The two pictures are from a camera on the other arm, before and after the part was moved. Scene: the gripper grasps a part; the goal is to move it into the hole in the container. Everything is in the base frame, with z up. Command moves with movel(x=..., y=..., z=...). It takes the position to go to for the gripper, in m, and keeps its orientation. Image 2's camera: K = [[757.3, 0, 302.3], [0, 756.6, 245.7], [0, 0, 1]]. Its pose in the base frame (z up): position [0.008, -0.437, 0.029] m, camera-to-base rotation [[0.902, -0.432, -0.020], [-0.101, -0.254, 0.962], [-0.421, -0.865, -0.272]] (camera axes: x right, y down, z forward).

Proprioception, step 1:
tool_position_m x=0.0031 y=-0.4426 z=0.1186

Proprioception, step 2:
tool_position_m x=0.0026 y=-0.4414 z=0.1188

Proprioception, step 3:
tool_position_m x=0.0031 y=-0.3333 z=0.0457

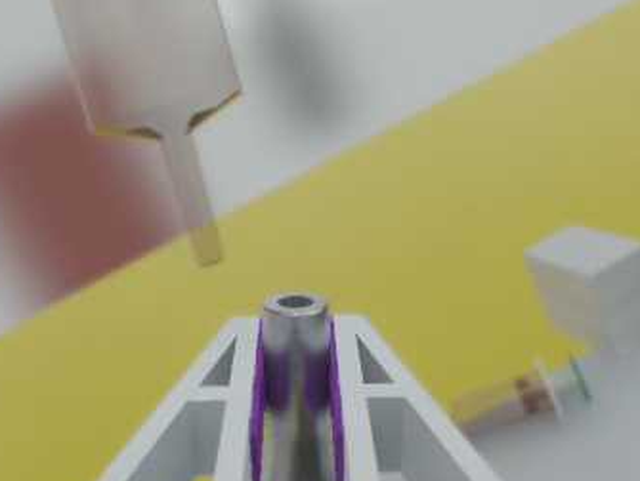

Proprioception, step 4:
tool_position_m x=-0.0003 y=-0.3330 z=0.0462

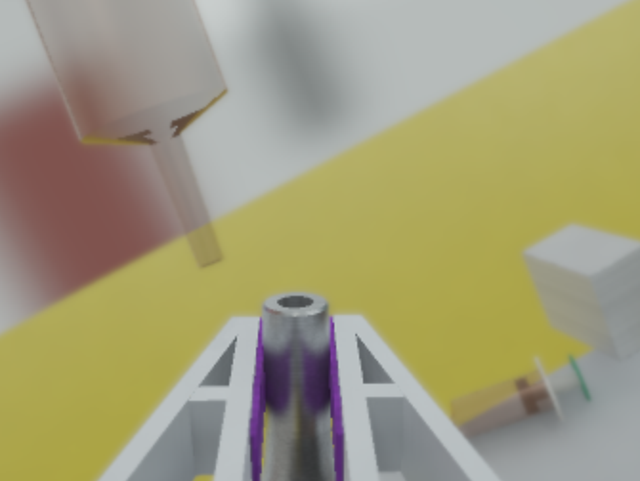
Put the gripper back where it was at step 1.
movel(x=0.0031, y=-0.4426, z=0.1186)
